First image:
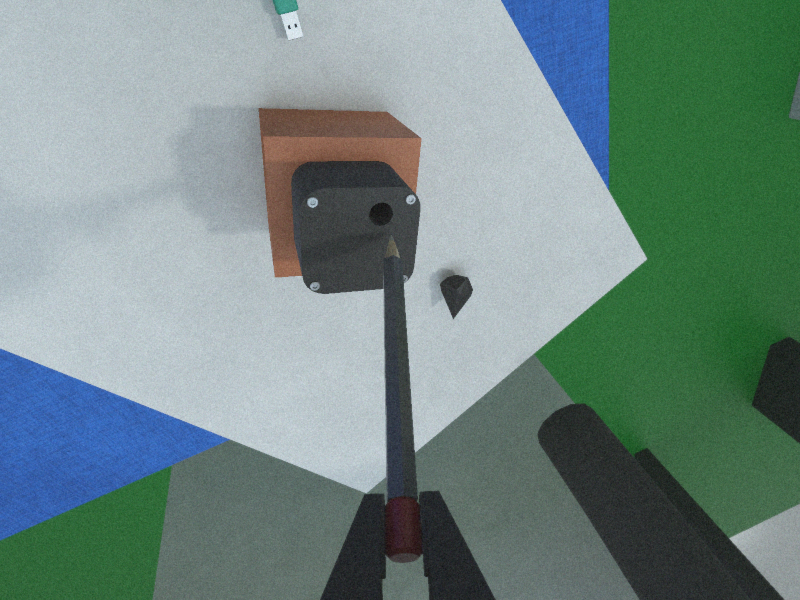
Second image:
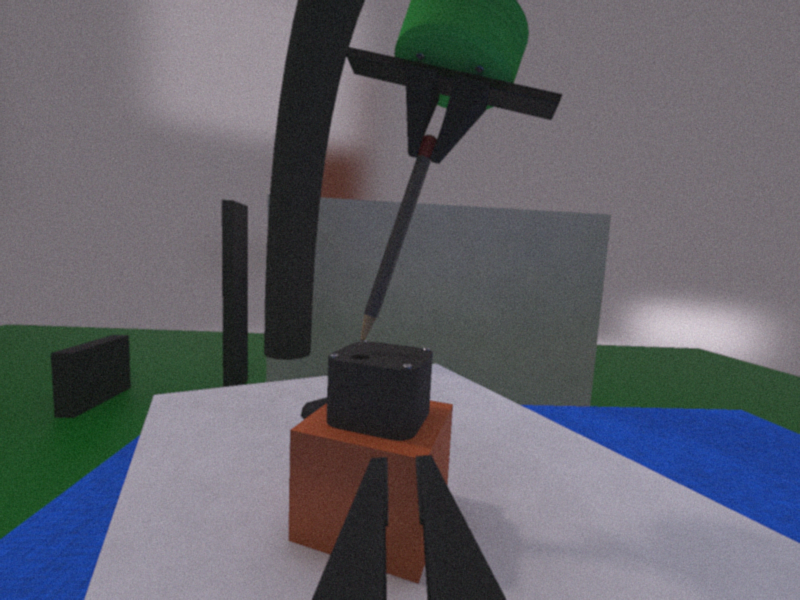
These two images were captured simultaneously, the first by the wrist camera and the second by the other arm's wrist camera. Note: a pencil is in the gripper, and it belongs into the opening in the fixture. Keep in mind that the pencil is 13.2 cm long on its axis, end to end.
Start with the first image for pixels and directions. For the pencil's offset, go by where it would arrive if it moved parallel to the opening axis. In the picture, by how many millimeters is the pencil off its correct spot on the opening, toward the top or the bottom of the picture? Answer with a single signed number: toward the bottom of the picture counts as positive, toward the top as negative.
+9.6 mm
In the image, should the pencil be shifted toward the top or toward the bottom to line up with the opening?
Toward the top
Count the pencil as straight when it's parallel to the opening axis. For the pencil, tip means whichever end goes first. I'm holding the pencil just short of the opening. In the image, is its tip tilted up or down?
Up
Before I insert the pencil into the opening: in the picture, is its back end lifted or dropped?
Dropped
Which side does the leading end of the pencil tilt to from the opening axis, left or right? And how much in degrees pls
right, 14.1 degrees
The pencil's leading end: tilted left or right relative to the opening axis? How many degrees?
right, 14.1 degrees
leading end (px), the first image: (391, 235)
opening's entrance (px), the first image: (381, 214)
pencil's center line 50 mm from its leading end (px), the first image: (394, 314)
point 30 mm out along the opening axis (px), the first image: (400, 243)
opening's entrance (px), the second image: (360, 357)
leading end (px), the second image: (360, 347)
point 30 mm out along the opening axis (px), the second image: (362, 305)
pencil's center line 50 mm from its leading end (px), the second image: (386, 267)
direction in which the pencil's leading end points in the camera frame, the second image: [-0.32, 0.95, 0.00]
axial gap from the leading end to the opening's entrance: 3.3 mm
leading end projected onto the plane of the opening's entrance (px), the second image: (359, 352)
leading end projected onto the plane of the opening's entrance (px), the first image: (389, 232)
